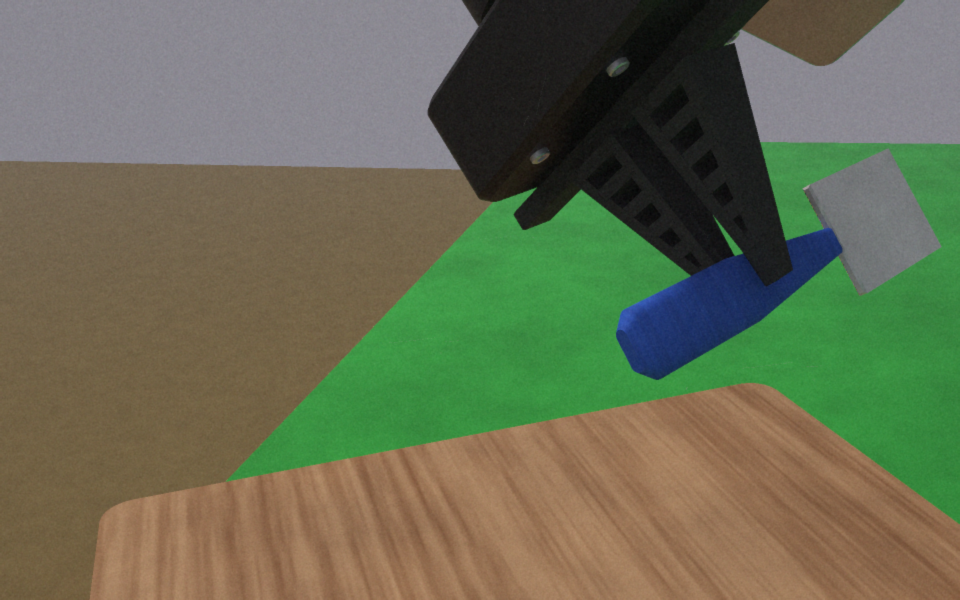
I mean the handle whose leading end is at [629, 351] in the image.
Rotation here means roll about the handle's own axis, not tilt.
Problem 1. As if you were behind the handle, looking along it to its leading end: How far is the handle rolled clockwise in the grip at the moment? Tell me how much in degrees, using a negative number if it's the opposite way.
-7.6
